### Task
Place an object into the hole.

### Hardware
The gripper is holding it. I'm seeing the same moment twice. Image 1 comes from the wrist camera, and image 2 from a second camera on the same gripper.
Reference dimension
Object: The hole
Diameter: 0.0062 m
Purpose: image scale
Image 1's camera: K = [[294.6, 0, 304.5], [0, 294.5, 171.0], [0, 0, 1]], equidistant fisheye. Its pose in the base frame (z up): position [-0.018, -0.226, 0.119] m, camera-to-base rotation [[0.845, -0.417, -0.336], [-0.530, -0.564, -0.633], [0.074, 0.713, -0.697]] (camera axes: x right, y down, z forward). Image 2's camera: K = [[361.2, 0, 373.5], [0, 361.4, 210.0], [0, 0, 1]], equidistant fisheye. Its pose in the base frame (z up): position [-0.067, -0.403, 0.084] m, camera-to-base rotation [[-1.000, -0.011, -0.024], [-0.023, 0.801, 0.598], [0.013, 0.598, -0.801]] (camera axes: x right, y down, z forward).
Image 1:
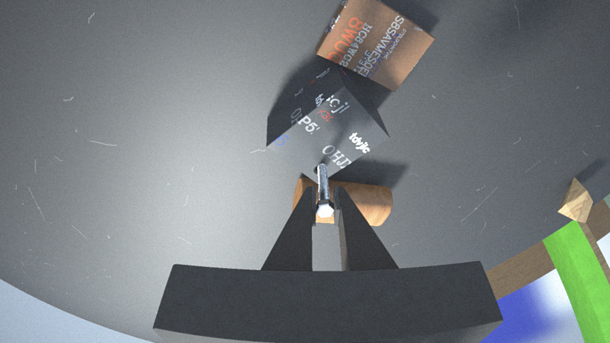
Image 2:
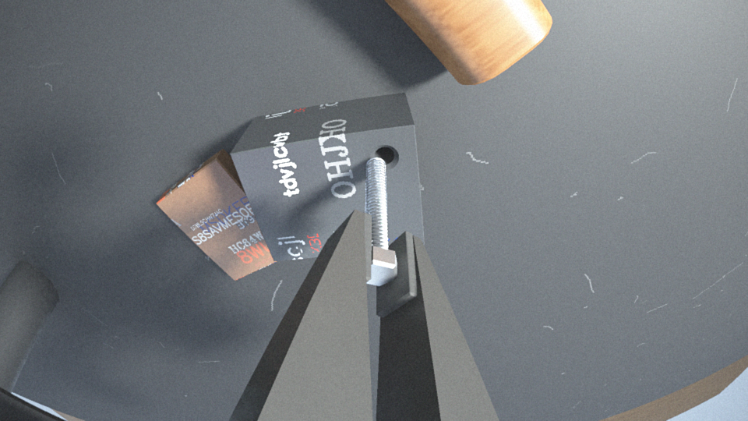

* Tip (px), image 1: (322, 167)
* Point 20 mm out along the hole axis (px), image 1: (324, 193)
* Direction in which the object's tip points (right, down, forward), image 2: [0.00, -0.73, 0.69]
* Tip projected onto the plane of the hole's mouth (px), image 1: (322, 166)
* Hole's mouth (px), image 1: (320, 169)
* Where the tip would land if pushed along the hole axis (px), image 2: (375, 163)
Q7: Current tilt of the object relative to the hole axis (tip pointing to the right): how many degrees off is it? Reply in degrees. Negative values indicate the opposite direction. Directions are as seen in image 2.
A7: 1
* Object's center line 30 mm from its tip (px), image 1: (324, 199)
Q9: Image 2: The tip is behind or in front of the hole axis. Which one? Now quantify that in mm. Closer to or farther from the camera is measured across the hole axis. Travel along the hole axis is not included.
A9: Behind, 1.8 mm
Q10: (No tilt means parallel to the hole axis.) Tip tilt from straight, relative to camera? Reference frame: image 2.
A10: 10° toward the camera.
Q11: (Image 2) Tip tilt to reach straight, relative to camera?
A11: 10° away from the camera.
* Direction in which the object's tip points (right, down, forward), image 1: [0.01, -0.60, 0.80]
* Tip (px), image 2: (375, 164)
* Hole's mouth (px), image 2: (384, 157)
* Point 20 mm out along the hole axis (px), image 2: (387, 195)
